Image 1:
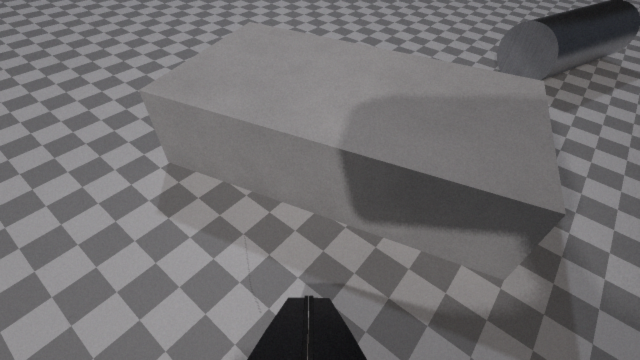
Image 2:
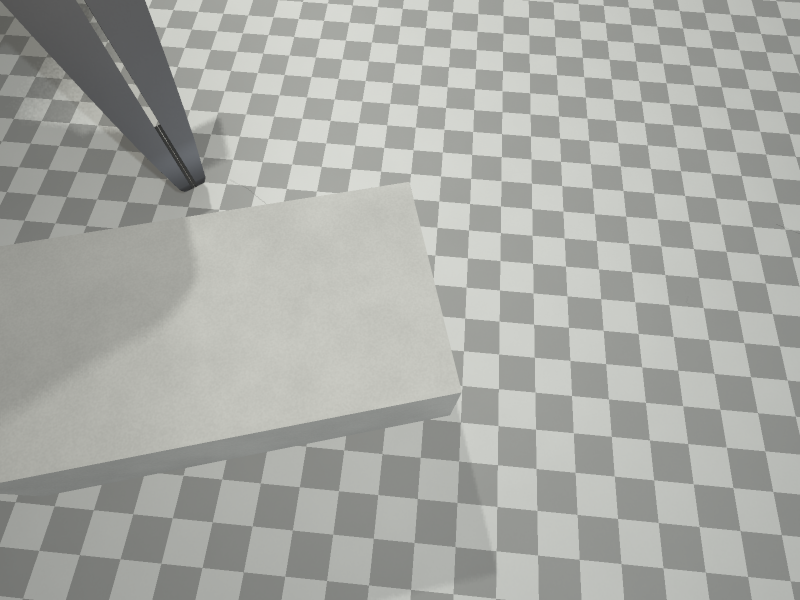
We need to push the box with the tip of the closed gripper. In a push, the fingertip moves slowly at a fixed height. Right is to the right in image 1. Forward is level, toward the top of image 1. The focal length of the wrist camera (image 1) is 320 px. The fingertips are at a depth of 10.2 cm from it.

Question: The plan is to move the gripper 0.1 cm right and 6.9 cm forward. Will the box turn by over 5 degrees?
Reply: Yes
